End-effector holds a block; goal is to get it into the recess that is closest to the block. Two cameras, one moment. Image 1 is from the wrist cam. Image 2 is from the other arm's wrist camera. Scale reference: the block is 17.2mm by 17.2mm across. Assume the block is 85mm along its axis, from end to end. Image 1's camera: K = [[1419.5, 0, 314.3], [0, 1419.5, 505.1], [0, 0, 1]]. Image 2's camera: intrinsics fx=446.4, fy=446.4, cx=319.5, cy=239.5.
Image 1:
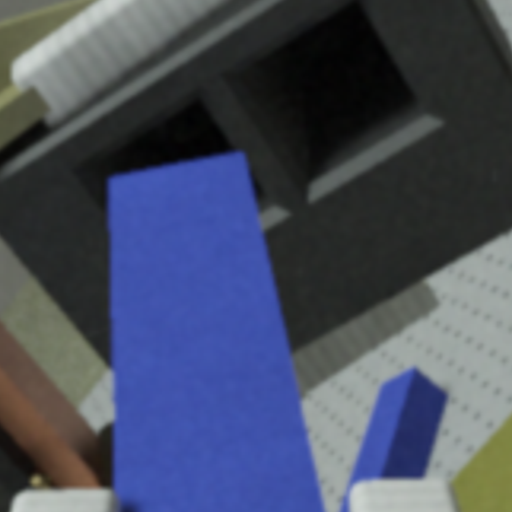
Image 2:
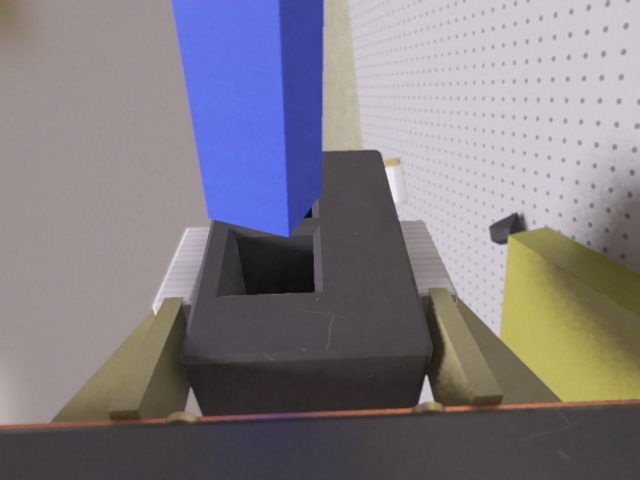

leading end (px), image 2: (267, 205)
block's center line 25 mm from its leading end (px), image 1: (201, 315)
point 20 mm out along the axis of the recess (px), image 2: (263, 182)
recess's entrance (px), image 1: (182, 191)
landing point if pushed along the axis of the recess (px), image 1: (193, 185)
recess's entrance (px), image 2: (272, 257)
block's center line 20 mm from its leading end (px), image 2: (260, 109)

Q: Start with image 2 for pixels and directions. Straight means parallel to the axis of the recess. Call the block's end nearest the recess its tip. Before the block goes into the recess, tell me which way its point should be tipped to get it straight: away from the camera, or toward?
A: Away

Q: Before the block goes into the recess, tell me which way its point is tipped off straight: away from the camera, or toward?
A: Toward

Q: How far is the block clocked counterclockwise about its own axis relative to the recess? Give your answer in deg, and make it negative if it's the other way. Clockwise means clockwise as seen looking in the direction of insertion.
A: -23
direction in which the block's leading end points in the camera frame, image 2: [-0.01, 0.80, 0.59]
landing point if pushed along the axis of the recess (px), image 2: (273, 252)

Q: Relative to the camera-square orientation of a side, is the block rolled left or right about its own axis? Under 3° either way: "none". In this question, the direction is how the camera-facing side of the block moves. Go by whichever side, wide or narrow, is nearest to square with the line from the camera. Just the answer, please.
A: left
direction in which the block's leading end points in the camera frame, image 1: [-0.12, -0.57, 0.81]

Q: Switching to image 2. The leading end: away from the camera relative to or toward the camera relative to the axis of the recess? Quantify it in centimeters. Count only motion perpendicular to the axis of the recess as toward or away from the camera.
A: 0.2 cm away
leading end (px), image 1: (190, 227)

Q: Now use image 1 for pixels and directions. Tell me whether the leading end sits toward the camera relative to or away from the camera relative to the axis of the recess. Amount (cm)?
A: 0.1 cm toward
